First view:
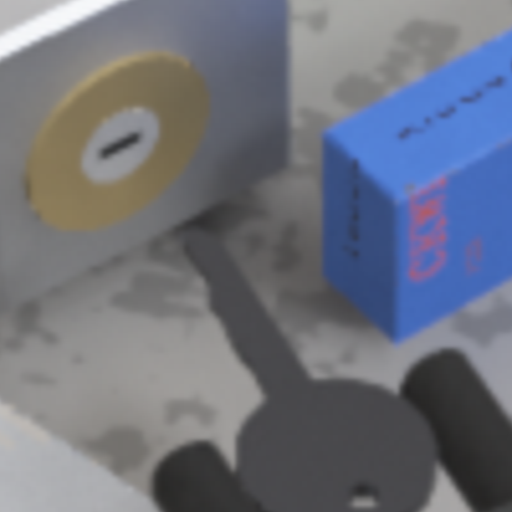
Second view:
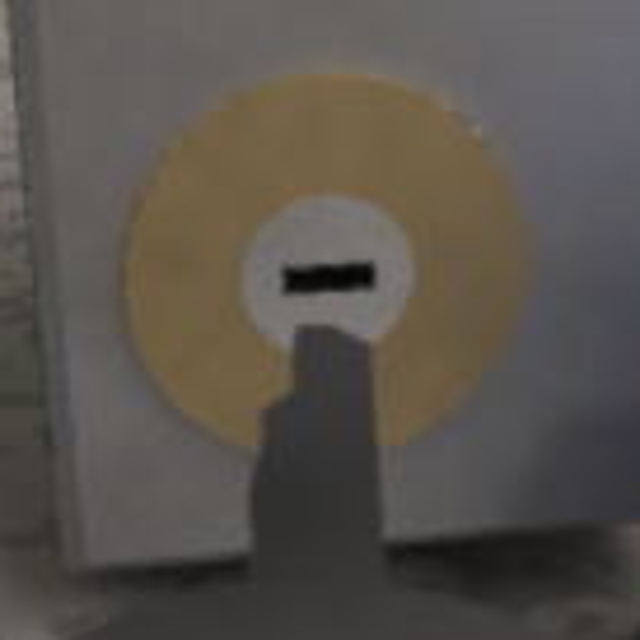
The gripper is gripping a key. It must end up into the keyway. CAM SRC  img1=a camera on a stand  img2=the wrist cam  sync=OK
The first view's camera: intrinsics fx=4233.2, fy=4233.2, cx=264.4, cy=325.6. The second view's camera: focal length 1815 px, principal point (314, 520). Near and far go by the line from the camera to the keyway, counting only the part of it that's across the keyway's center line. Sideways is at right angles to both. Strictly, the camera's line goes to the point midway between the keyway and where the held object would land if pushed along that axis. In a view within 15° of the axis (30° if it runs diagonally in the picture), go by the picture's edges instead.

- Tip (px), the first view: (186, 234)
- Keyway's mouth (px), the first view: (120, 145)
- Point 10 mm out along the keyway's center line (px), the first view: (160, 188)
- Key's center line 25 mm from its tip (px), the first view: (269, 360)
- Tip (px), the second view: (314, 337)
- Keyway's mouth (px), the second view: (328, 278)
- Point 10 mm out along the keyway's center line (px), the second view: (351, 331)
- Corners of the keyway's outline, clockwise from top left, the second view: (281, 267), (375, 260), (375, 289), (282, 295)
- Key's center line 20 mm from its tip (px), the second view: (314, 492)
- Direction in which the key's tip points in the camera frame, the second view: [0.00, -0.48, 0.88]
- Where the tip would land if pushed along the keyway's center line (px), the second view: (266, 211)
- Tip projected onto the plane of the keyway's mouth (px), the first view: (91, 131)
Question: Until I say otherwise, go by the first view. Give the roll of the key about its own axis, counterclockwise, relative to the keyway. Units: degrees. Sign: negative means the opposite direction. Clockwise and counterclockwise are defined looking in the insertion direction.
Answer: -1
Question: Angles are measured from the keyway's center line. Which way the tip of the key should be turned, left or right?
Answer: It should be turned to the left.
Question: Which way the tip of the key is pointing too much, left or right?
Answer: It points too much to the right.
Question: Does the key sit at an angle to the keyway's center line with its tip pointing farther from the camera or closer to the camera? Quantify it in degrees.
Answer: 4° farther
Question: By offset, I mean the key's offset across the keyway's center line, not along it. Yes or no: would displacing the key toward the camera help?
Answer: No
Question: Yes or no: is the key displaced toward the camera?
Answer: Yes
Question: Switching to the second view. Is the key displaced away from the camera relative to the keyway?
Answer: No
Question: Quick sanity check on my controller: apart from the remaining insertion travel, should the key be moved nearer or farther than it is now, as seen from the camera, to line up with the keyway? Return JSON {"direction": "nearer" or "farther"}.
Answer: {"direction": "farther"}
